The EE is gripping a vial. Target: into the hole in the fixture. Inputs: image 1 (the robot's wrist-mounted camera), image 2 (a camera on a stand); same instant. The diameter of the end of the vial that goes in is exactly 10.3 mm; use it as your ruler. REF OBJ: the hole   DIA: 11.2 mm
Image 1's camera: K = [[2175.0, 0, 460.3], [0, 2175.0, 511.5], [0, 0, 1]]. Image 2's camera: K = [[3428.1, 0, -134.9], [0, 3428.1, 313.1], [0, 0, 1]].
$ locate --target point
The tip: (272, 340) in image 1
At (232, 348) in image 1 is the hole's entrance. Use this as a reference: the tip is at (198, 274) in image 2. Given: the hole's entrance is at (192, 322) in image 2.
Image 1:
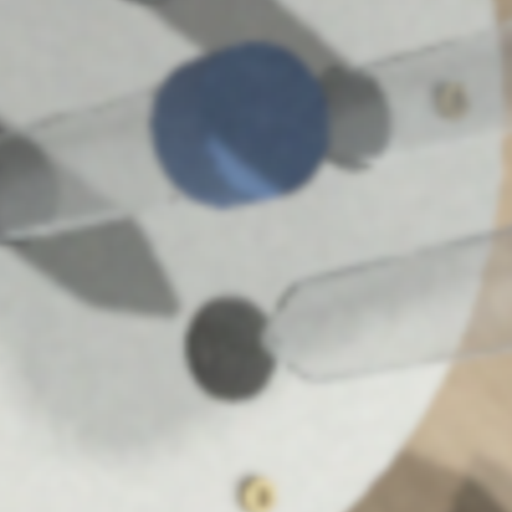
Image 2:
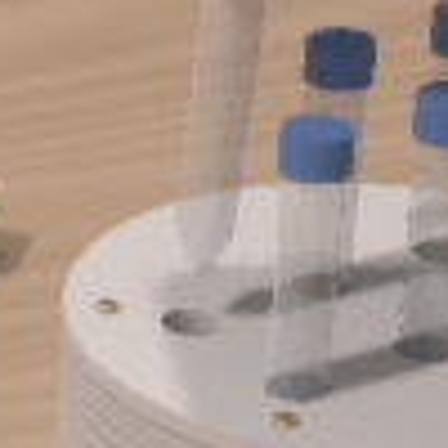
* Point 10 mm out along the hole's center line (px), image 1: (283, 343)
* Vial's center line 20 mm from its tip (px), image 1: (379, 317)
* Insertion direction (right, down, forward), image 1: [-0.60, -0.01, 0.80]
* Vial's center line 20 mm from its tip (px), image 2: (212, 168)
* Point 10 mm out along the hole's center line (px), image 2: (195, 270)
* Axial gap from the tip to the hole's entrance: 9 mm
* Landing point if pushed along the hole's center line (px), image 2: (195, 321)
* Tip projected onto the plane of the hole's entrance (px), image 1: (225, 345)
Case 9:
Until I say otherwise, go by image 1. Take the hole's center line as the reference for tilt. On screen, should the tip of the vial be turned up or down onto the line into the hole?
up
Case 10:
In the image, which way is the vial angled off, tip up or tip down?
Tip down
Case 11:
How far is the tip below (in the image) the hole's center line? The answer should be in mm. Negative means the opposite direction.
0
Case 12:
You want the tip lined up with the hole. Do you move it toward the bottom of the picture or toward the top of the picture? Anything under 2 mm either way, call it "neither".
neither
